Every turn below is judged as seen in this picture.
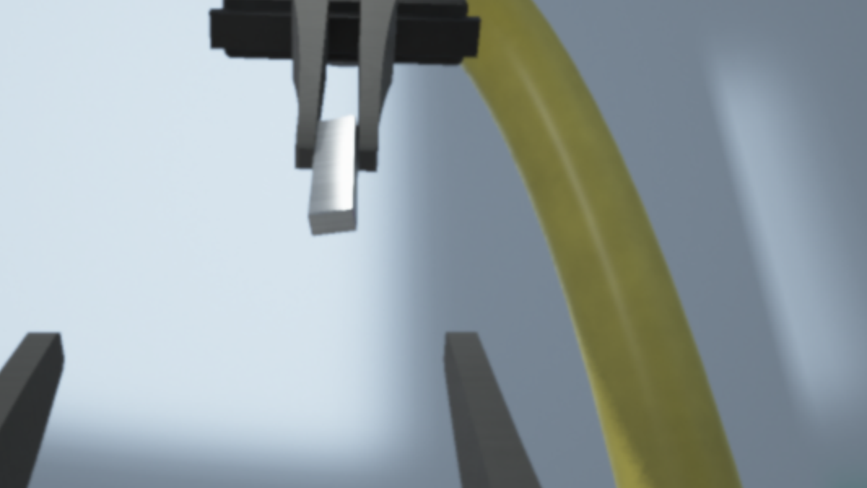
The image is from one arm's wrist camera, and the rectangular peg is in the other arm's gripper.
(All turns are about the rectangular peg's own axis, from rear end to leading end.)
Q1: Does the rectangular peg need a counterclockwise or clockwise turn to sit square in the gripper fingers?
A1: Clockwise

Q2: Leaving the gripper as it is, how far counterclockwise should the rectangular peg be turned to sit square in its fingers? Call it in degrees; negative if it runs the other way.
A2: -11
